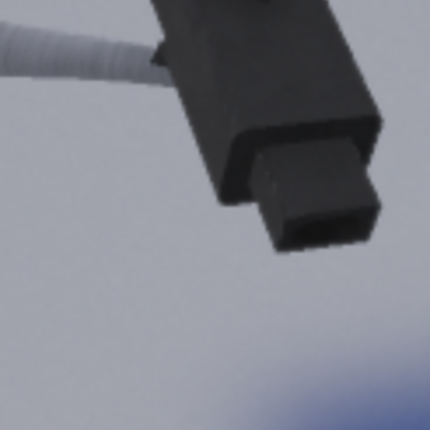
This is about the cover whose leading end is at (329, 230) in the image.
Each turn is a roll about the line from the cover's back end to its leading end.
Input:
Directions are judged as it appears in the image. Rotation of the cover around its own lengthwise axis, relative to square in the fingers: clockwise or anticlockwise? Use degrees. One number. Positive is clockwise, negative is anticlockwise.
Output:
13

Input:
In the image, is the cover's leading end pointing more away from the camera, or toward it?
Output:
toward
